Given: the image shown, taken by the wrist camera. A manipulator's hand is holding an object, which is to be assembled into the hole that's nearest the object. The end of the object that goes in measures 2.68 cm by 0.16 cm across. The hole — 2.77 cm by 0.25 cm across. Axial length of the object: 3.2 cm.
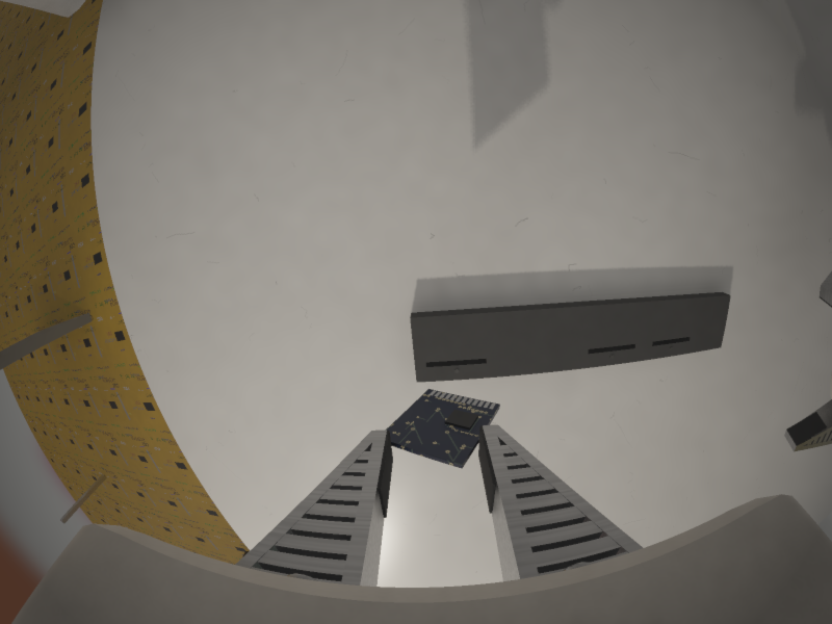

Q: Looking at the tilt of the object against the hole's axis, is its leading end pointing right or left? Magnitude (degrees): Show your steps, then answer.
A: Leading end at [463, 398]
30 mm back along its center line: [420, 449]
If it were straight, that would be at [469, 456]
The difference has a component of 49.2 px left
At about 3.66 px/mm, that's 49.2 / 3.66 = 13.4 mm
Its tail end leans asin(13.4 / 30) = 27° that way, so its leading end points right
=> 27° right
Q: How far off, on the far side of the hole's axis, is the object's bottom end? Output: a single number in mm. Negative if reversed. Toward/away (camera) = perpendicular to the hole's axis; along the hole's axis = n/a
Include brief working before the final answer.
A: Leading end at [463, 398], hole at [456, 363]
Gap along the axis ≈ 37.9 mm
Pushed straight in, it lands at [457, 352]
Its miss has a component of 10.6 px towards the camera
Scale that way ≈ 2.0 px/mm
Offset = 10.6 / 2.0 = 5.3 mm
=> -5.3
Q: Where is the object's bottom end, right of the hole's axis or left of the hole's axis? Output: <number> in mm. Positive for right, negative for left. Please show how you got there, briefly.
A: Leading end at [463, 398], hole at [456, 363]
Gap along the axis ≈ 37.9 mm
Pushed straight in, it lands at [457, 352]
Its miss has a component of 2.4 px right
Scale that way ≈ 2.23 px/mm
Offset = 2.4 / 2.23 = 1.1 mm
=> 1.1
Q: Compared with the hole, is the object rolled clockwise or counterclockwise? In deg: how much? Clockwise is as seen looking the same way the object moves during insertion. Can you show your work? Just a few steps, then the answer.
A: Across its leading end, its midline runs from [429, 390] to [500, 405]
Matched to the hole, that would run from [429, 391] to [500, 404]
So it's rolled about 2° clockwise
=> 2° clockwise
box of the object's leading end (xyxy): [428, 388, 500, 407]
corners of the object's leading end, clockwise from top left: [428, 388], [500, 403], [500, 407], [429, 392]
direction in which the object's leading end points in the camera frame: [0.50, -0.28, 0.82]
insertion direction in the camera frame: [0.06, -0.31, 0.95]
